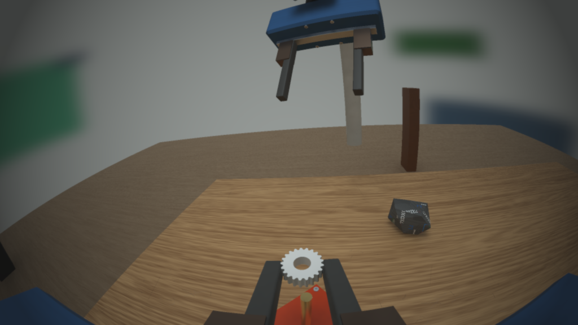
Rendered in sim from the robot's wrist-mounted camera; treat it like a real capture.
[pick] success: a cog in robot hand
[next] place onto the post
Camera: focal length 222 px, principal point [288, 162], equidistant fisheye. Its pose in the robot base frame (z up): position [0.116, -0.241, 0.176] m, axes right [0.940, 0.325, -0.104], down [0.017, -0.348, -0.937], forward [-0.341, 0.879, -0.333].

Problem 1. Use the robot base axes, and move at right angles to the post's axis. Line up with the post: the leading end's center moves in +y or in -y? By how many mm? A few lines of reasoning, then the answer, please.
Move right ≈ 2.2 mm, along [0.96, 0.28, -0.06]
Move away from the camera ≈ -1.7 mm, along [-0.28, 0.96, 0.07]
y: 2.2 × 0.28 + -1.7 × 0.96 = -1.0 mm
=> -y, 1.0 mm
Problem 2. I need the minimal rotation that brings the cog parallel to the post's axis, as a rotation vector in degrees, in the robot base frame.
[-1, 1, 0]
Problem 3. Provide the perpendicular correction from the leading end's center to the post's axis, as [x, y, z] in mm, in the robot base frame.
[2.6, -1.0, -0.2]
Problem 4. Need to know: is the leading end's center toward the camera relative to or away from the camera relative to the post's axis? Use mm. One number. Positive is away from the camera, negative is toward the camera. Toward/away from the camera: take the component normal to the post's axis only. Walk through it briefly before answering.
Leading end at [302, 270], post at [306, 297]
Gap along the axis ≈ 27.4 mm
Pushed straight on, it lands at [302, 295]
Its miss has a component of 2.0 px away from the camera
Scale that way ≈ 1.21 px/mm
Offset = 2.0 / 1.21 = 1.7 mm
=> +1.7
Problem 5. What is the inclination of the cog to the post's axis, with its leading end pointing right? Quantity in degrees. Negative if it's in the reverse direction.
+1
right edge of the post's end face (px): [312, 296]
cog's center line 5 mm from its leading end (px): [302, 265]
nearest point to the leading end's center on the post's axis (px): [306, 272]
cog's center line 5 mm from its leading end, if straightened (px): [302, 265]
